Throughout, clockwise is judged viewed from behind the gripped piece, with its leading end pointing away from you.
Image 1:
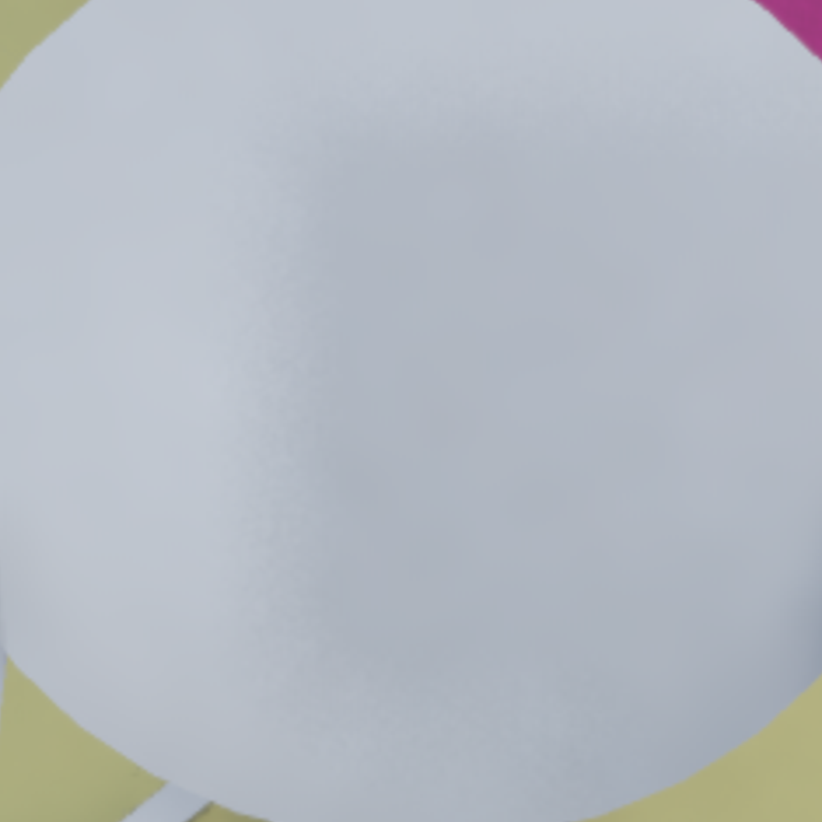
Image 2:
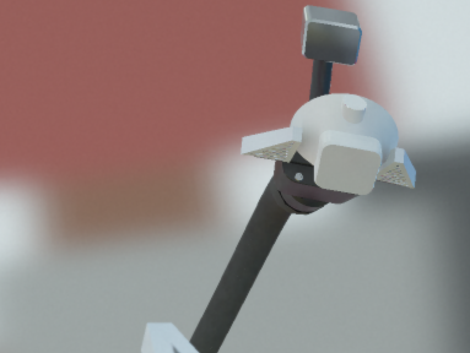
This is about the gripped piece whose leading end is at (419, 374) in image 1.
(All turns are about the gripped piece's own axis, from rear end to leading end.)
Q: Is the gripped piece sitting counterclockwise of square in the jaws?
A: no
